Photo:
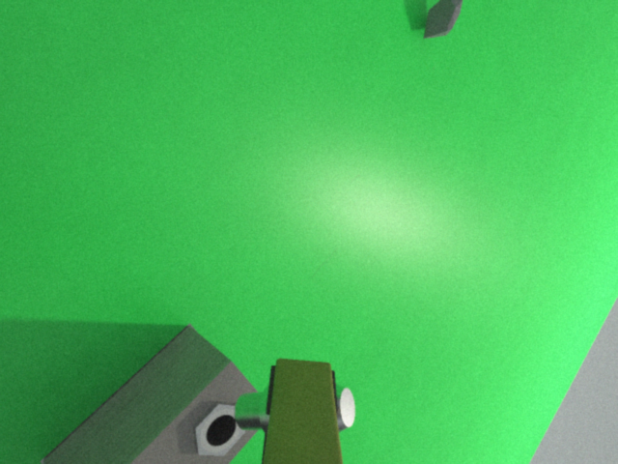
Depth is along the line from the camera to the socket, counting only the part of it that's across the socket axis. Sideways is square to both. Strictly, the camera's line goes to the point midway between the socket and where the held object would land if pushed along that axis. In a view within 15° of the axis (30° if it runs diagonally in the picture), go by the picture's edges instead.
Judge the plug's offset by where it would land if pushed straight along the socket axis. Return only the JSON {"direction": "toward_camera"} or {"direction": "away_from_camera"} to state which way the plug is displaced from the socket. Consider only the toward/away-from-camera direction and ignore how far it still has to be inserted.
{"direction": "toward_camera"}
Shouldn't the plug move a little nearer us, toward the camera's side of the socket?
No
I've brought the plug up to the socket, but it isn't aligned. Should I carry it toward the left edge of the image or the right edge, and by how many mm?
The left edge, 9.5 mm
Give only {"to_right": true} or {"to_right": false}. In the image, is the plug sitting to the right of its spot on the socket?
{"to_right": true}
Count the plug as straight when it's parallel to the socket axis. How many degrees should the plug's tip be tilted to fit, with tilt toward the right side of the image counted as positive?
34°
